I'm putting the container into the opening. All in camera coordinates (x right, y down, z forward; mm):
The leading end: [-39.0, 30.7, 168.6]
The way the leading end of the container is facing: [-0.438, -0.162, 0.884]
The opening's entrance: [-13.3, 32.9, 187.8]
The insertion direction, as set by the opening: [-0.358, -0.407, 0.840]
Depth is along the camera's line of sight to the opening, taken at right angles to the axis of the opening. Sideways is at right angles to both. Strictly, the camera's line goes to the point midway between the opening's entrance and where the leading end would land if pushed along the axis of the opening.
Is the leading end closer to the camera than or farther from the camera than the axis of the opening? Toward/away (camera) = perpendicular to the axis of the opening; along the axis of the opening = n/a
Closer

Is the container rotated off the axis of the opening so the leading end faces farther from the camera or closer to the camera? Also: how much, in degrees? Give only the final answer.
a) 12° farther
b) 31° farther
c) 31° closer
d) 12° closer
a

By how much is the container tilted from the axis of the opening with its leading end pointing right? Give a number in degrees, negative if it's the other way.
-9

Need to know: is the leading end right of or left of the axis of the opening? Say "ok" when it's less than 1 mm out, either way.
Left
